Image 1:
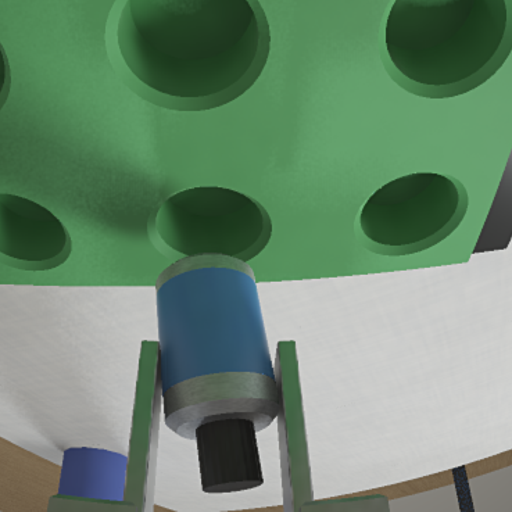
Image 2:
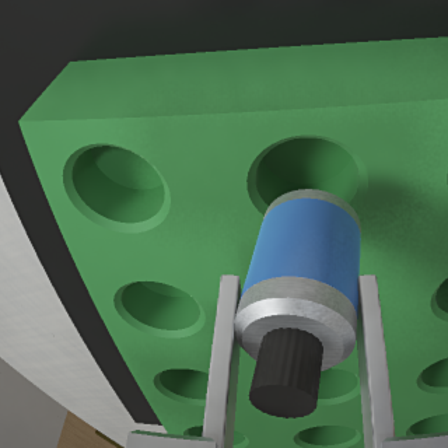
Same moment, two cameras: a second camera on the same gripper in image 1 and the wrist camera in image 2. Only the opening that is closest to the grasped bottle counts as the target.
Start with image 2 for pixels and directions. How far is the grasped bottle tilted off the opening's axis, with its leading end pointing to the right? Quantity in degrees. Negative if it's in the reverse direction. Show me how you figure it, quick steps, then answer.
Leading end at (312, 222)
30 mm back along its center line: (296, 323)
If it were straight, that would be at (316, 328)
The difference has a component of 19.5 px to the left
At about 5.46 px/mm, that's 19.5 / 5.46 = 3.6 mm
Its back end leans asin(3.6 / 30) = 7° that way, so its leading end points to the right
=> 7

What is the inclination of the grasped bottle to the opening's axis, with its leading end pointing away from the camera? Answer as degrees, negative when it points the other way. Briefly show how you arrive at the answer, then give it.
If it were straight, the grasped bottle would be seen about 42° from end-on
It's seen about 40° from end-on
Its back end leans 42 - 40 = 2° nearer to the camera, so its leading end points further from the camera
=> 2

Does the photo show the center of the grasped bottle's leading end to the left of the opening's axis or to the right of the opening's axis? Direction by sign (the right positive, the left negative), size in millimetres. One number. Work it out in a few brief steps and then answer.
Leading end at (312, 222), opening at (307, 185)
Gap along the axis ≈ 13.7 mm
Pushed straight in, it lands at (311, 186)
Its miss has a component of 3.9 px to the right
Scale that way ≈ 4.02 px/mm
Offset = 3.9 / 4.02 = 1.0 mm
=> 1.0
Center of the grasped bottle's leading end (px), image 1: (204, 276)
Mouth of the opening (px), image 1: (209, 231)
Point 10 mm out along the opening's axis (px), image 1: (208, 263)
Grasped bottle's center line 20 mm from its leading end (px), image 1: (214, 356)
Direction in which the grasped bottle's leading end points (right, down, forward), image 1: [-0.12, -0.64, 0.76]
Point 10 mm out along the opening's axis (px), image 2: (308, 212)
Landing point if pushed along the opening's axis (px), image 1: (205, 231)

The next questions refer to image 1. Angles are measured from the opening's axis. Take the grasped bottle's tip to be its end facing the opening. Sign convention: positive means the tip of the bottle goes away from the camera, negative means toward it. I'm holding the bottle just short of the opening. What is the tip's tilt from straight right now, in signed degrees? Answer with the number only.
-3

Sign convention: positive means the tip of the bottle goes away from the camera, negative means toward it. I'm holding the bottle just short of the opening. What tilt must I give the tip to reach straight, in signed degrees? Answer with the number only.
3
